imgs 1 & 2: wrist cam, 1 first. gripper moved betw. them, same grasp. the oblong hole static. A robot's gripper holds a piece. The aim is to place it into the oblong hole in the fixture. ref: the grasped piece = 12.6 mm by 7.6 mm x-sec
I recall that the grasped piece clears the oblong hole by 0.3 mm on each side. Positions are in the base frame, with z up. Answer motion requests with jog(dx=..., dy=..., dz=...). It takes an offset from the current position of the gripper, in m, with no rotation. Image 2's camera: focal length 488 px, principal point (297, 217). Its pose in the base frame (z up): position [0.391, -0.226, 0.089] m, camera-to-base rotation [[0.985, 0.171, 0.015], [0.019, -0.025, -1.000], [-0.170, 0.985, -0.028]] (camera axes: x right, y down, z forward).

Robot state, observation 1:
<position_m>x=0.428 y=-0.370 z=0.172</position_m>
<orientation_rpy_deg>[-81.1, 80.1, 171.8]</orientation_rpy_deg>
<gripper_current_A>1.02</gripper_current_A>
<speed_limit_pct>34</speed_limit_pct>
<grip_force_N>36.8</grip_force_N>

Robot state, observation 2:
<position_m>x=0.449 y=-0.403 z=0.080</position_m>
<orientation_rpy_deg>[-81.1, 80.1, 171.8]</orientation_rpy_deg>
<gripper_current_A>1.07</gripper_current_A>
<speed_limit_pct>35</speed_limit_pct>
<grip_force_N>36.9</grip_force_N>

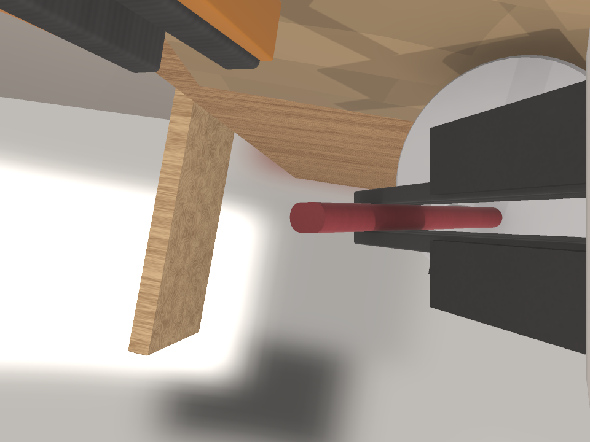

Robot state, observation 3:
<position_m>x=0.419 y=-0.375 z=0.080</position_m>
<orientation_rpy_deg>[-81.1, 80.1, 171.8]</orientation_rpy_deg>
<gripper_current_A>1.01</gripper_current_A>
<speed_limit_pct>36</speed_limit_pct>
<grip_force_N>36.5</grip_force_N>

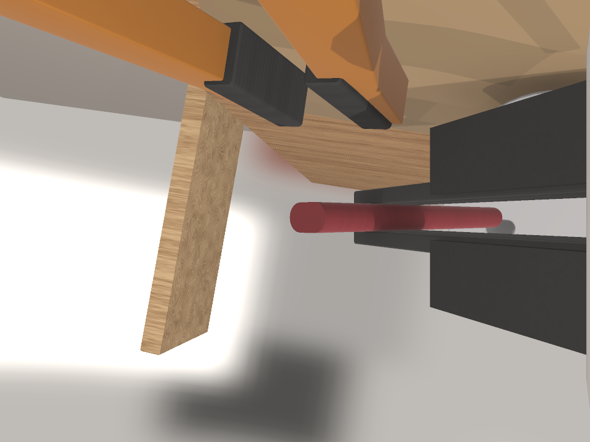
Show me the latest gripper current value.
1.01 A
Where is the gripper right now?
x=0.419 y=-0.375 z=0.080
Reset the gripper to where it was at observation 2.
jog(dx=0.030, dy=-0.028, dz=0.000)
